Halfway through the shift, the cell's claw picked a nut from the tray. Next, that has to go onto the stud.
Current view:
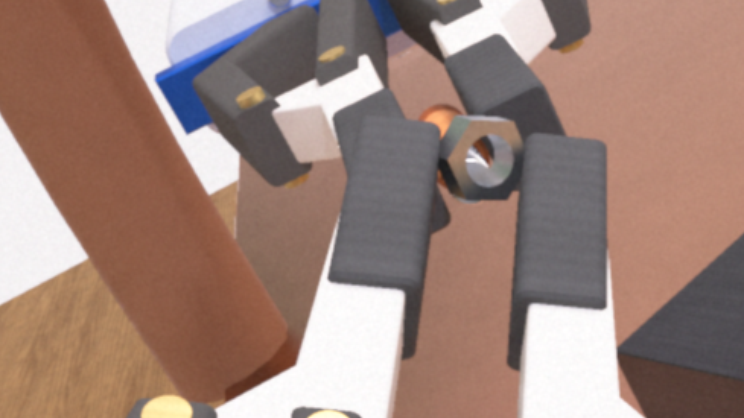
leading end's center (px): (471, 155)
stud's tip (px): (470, 182)
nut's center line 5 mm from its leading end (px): (489, 160)
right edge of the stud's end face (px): (494, 182)
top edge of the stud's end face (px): (470, 159)
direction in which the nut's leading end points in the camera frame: [-0.46, -0.23, 0.86]

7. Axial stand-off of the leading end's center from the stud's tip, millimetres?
Unclear when looking along the axis: roughly 0 to 13 mm. A look from the side would settle it.
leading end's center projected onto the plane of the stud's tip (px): (470, 153)

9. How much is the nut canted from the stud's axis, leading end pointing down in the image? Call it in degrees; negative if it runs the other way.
-1

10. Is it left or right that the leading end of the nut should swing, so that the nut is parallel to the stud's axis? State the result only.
right

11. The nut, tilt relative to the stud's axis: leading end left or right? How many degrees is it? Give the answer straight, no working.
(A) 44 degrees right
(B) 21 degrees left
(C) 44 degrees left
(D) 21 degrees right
B

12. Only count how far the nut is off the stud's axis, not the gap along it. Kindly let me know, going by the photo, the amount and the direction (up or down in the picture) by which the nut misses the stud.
Up, 3.7 mm

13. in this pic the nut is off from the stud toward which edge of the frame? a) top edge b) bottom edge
a
